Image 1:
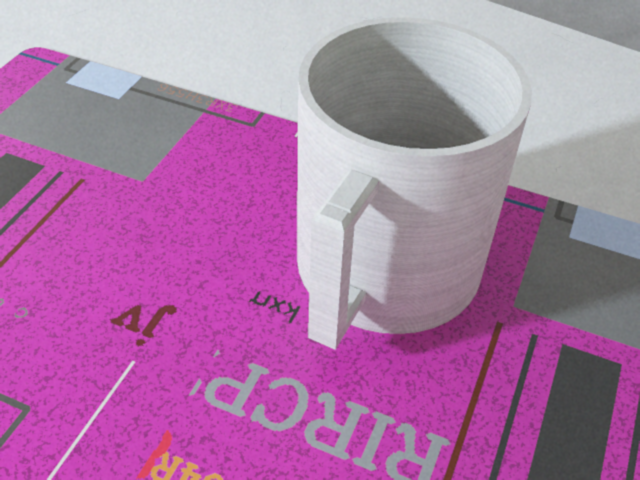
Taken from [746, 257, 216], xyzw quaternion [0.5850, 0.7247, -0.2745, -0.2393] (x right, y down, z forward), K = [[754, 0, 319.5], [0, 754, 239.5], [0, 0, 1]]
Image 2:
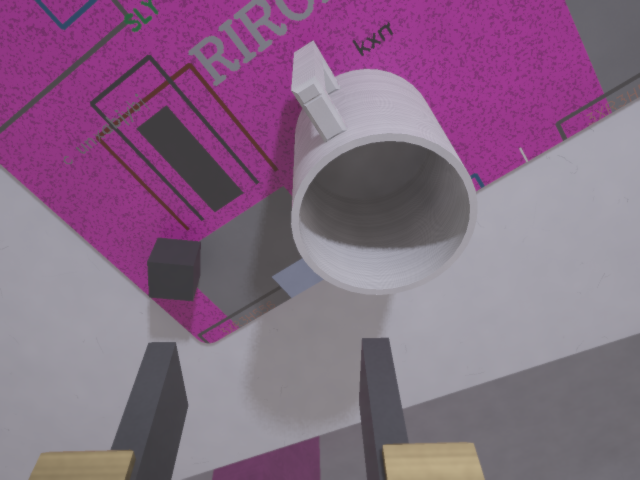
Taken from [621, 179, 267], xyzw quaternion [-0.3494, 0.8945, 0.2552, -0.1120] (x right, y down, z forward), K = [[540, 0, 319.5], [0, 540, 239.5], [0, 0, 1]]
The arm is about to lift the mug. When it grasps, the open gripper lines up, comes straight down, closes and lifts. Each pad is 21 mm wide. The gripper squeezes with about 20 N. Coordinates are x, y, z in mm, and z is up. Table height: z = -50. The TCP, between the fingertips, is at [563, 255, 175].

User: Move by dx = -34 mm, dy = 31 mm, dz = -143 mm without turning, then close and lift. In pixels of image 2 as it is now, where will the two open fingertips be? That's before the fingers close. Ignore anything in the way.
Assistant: [255, 227] and [338, 226]

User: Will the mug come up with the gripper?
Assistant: Yes
